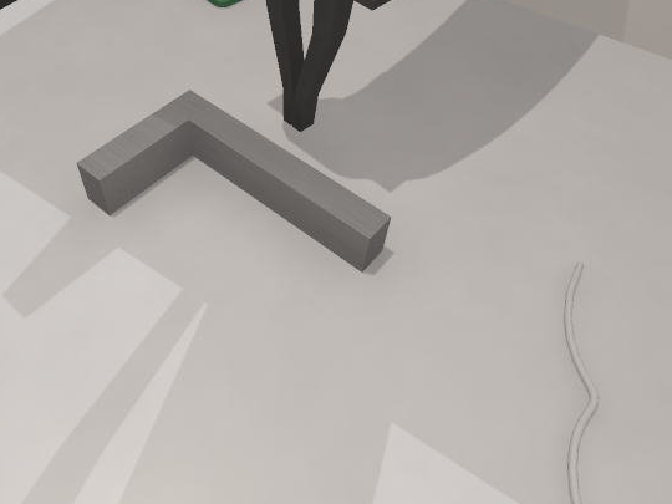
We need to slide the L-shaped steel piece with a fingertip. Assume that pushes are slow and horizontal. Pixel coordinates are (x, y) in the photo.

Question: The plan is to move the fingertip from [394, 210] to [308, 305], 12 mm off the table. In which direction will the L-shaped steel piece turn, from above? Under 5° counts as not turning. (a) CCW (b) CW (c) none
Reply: b
